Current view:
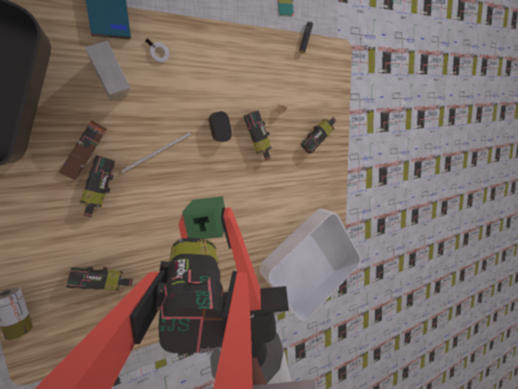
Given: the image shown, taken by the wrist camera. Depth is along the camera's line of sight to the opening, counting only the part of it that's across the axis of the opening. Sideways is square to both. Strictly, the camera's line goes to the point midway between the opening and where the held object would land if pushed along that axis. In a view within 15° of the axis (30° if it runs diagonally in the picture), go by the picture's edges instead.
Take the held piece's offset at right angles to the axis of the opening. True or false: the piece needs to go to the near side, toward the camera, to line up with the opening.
True
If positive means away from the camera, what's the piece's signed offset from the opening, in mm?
+3 mm
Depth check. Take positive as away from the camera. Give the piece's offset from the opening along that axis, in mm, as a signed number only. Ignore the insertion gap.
+3
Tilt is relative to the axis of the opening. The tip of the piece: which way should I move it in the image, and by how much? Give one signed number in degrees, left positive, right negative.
-11°
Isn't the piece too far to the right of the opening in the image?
Yes
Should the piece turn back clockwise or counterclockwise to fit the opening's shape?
counterclockwise
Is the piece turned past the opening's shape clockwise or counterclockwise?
clockwise
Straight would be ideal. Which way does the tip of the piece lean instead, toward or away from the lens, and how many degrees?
Away from the lens, 9°
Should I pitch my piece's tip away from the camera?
No.
